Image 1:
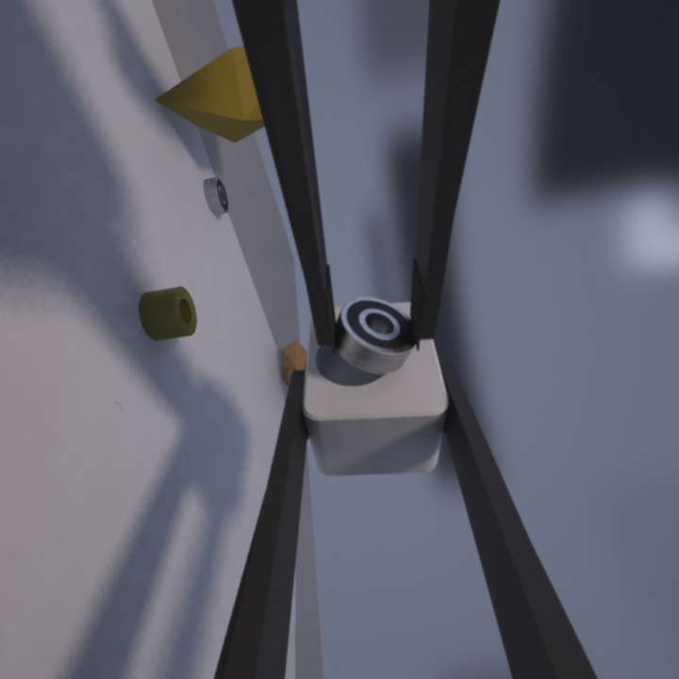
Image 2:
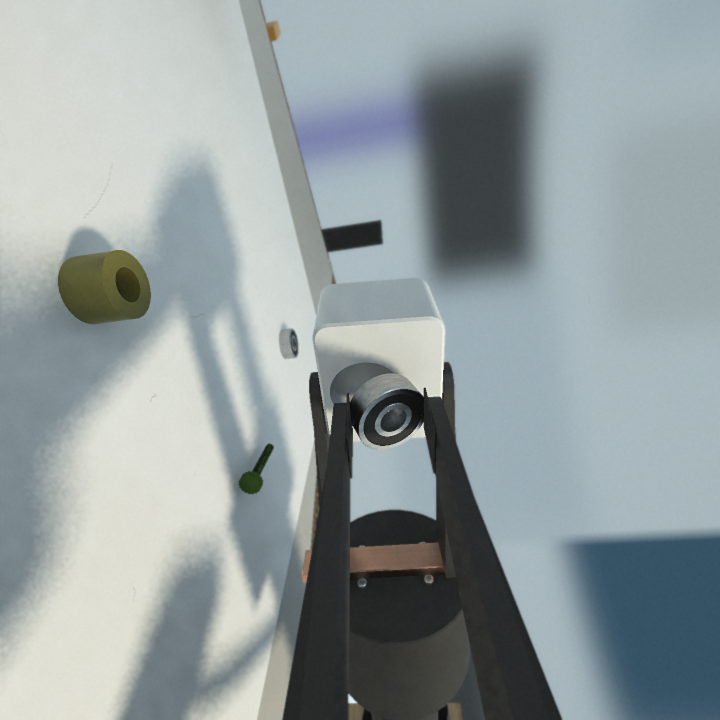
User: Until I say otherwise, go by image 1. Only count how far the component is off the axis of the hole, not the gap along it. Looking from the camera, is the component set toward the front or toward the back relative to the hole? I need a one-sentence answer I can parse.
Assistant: It is set toward the front.
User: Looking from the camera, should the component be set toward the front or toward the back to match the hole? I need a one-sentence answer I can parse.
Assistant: It should be set toward the back.
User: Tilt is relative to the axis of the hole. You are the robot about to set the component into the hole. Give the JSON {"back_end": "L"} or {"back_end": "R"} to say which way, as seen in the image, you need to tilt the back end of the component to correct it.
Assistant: {"back_end": "L"}
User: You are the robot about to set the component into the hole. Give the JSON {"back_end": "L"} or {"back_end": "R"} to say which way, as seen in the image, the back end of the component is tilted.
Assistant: {"back_end": "R"}
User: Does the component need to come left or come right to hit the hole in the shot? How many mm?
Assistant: Left, 6 mm
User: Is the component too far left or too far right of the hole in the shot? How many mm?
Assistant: Right, 6 mm
